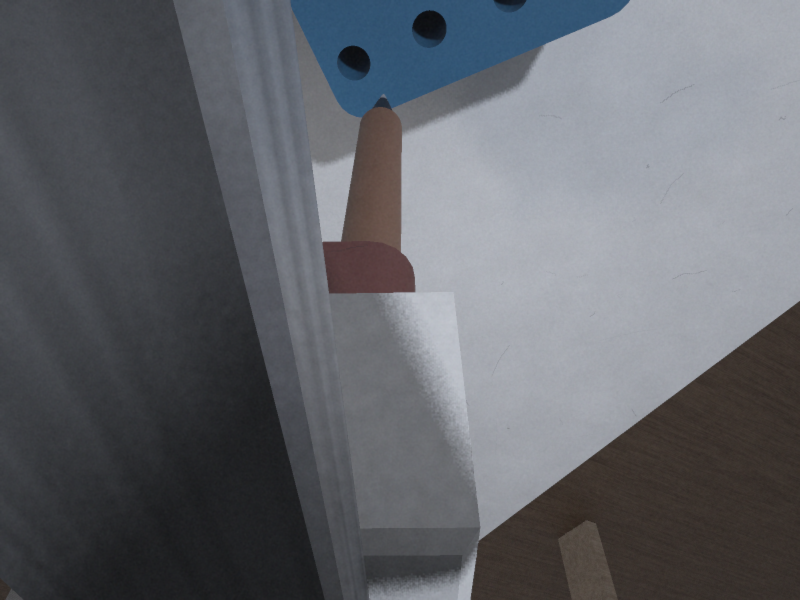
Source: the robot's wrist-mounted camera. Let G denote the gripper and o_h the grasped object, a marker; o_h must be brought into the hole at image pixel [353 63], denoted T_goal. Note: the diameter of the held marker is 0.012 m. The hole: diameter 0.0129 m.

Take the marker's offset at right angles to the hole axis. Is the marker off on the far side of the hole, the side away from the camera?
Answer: No
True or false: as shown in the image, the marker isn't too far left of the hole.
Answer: True
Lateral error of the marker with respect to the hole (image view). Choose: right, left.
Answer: Right
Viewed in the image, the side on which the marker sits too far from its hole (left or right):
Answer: Right
